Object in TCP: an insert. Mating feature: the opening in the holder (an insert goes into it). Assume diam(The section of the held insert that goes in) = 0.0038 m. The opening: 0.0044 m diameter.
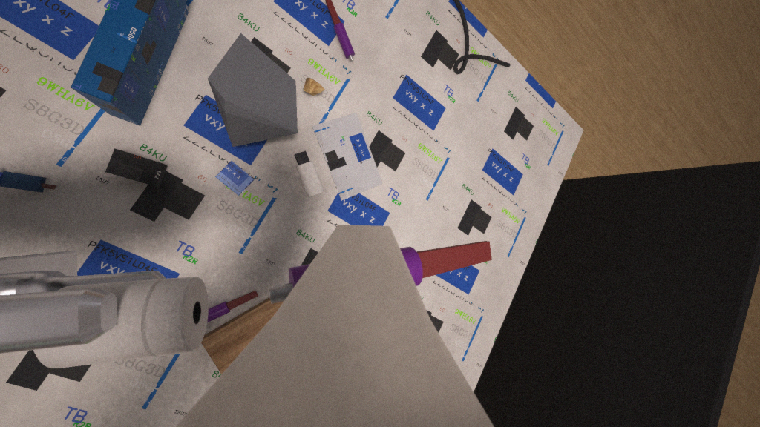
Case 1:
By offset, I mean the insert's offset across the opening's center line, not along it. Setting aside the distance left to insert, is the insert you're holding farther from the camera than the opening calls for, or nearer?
Farther
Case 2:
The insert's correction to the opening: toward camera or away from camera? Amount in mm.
Toward camera, 2.2 mm.
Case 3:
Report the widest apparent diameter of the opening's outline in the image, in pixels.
21 px
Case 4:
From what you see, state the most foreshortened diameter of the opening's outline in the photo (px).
7 px
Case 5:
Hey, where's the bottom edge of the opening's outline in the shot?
x=196, y=323
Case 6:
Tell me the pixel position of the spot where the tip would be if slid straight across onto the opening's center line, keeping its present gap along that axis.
x=268, y=305
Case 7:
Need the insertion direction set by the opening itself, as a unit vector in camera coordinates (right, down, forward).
[-0.98, 0.04, -0.22]
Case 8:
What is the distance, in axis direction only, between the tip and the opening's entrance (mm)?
14.5 mm
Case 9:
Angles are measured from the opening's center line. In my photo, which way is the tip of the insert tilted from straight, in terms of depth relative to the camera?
Toward the camera
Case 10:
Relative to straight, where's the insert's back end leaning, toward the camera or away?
It's leaning away from the camera.
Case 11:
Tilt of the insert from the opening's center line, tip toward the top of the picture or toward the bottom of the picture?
Down
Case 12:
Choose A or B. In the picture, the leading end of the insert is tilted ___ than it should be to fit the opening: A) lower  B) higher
A
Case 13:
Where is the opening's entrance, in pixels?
x=197, y=312
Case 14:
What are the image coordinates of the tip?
x=269, y=295
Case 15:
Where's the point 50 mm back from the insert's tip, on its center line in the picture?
x=446, y=259
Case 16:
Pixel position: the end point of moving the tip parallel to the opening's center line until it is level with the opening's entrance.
x=201, y=301
